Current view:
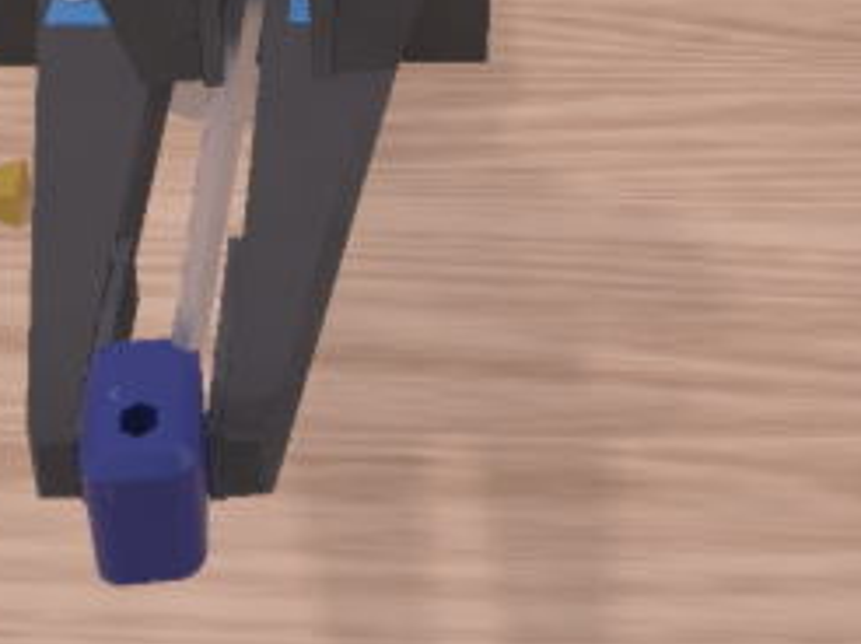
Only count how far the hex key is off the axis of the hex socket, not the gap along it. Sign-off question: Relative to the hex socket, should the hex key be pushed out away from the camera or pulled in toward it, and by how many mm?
In toward the camera, 5.8 mm
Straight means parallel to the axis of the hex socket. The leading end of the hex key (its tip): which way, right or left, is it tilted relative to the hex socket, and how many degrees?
Left, 10°
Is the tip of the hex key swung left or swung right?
It's swung left.
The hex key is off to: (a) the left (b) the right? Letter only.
b
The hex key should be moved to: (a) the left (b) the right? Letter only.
a
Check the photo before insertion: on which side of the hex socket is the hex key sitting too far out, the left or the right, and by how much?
The right, 6.9 mm
